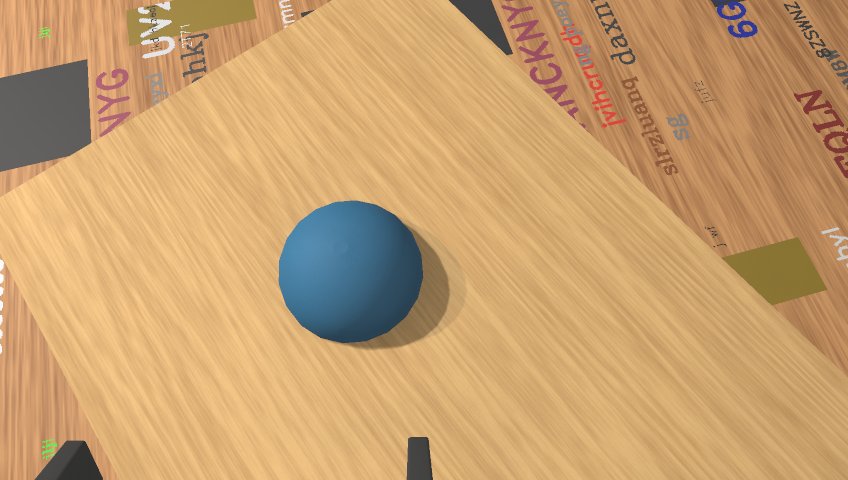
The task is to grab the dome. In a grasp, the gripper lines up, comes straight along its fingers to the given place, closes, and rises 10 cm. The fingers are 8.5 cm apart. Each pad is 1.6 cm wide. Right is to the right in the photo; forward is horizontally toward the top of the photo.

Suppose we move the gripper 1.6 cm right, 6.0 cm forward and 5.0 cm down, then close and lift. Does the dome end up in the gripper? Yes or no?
No
